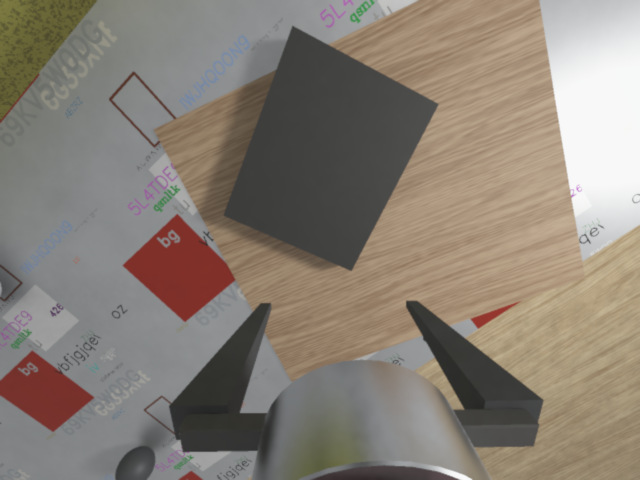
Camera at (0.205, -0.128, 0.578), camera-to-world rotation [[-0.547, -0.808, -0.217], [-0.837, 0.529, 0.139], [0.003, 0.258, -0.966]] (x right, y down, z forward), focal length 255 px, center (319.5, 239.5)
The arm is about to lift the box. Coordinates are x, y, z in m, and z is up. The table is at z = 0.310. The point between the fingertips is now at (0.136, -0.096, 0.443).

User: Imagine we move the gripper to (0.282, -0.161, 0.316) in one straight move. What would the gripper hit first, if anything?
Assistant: The box

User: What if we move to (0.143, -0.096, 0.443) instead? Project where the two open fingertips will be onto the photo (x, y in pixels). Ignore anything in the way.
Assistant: (263, 295) and (399, 293)

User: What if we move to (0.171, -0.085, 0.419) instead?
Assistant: (232, 254) and (353, 252)

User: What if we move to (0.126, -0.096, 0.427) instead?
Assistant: (284, 305) and (405, 302)

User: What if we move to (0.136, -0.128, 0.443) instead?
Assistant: (317, 277) and (456, 274)

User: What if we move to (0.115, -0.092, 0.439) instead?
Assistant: (286, 329) and (414, 327)

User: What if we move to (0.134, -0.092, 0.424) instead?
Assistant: (273, 296) and (393, 294)

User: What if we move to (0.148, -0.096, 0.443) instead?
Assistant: (259, 289) and (396, 287)

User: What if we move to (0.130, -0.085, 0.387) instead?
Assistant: (276, 282) and (374, 281)
